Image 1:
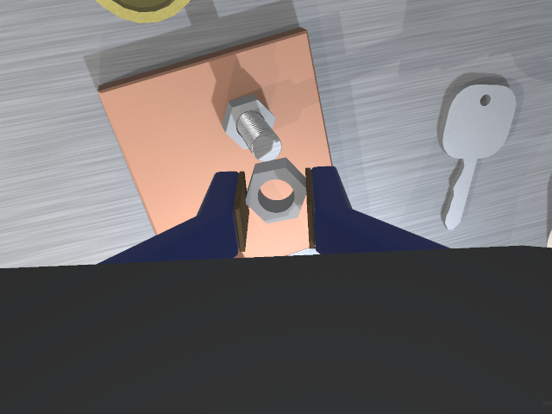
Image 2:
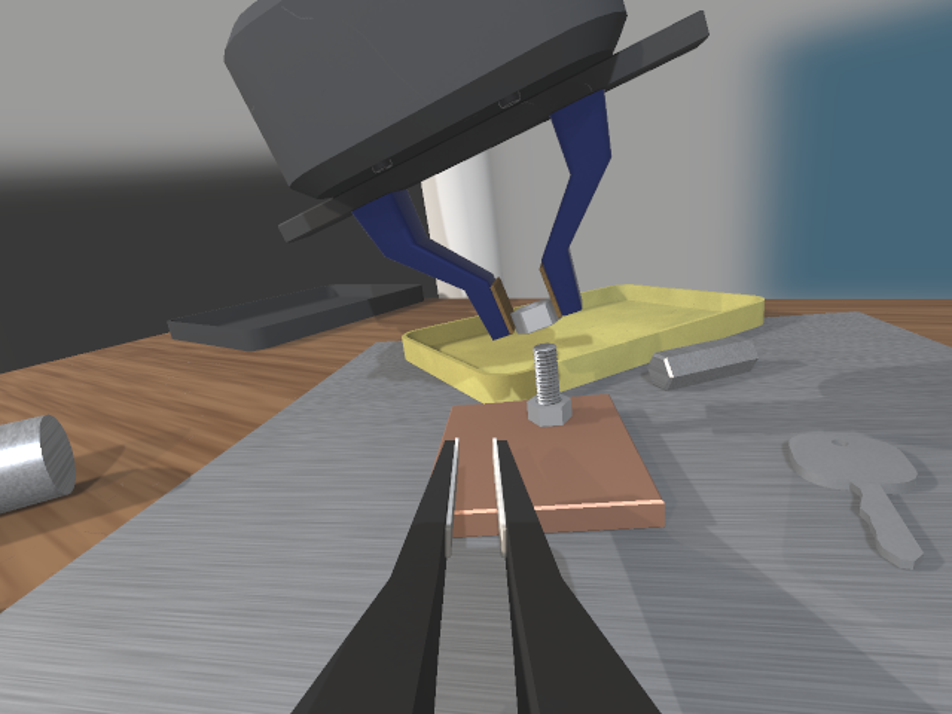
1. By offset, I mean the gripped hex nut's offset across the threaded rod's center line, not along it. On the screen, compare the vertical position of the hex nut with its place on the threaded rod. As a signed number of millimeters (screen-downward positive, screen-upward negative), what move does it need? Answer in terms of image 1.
-6.3 mm

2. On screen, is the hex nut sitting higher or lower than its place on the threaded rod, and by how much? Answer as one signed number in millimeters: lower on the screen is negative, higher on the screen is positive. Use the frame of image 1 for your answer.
-6.3 mm

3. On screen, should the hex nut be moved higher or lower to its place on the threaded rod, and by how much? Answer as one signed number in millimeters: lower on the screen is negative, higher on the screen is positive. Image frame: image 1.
+6.3 mm

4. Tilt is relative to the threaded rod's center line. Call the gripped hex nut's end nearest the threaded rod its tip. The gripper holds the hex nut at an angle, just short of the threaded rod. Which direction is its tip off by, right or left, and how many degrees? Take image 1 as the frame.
Right, 16 degrees
